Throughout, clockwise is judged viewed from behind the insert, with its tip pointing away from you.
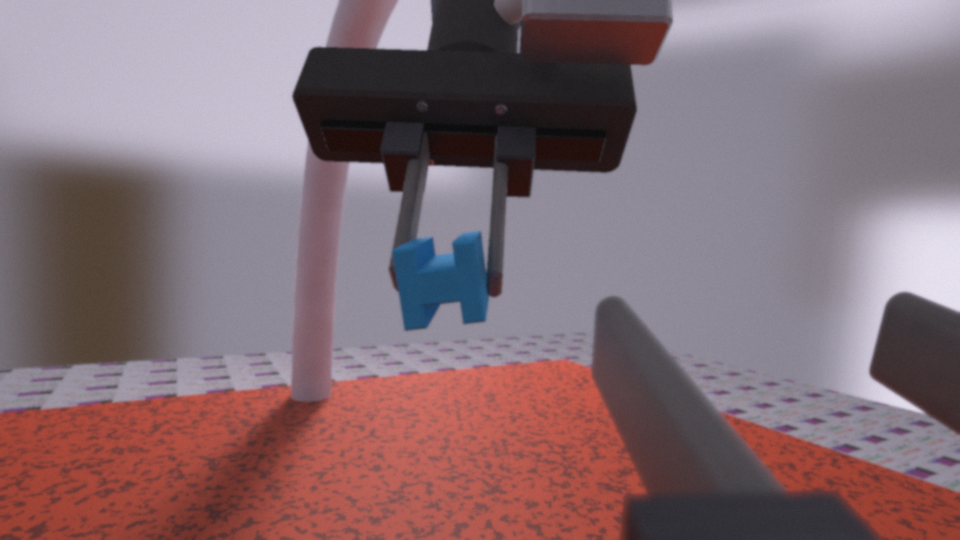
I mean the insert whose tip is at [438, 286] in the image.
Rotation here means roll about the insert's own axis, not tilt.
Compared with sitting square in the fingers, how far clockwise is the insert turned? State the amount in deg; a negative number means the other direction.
10
